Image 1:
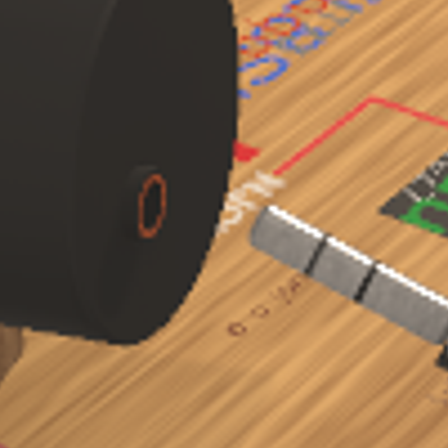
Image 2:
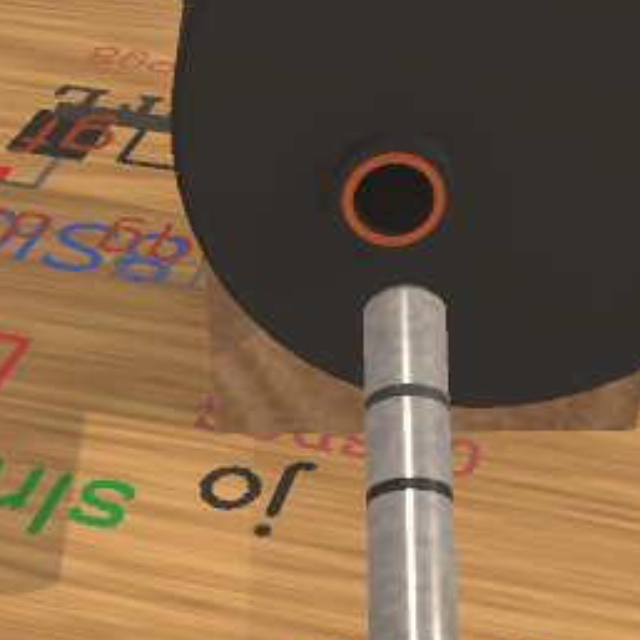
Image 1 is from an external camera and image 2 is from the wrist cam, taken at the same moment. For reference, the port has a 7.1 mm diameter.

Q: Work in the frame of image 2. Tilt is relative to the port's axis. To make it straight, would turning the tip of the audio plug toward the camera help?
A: No
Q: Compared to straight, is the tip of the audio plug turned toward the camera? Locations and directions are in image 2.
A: Yes
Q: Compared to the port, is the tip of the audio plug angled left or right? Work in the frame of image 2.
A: Right.
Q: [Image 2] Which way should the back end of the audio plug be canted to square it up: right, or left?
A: It should be canted right.
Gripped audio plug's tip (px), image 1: x=255, y=221
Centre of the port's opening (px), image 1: x=151, y=205
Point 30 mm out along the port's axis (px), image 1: x=359, y=238
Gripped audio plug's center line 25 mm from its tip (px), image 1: x=420, y=310
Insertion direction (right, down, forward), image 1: [-0.93, -0.15, 0.32]
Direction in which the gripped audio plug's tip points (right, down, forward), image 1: [-0.88, -0.47, 0.07]
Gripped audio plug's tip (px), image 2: x=404, y=300
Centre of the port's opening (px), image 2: x=393, y=200
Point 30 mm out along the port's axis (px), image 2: x=416, y=421
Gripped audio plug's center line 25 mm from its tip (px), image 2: x=412, y=603
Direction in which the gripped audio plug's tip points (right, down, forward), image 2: [0.00, -0.94, 0.35]
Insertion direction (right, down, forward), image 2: [-0.01, -0.71, 0.70]
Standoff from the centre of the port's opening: 15.2 mm
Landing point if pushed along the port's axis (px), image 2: x=393, y=199
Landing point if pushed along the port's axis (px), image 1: x=151, y=205
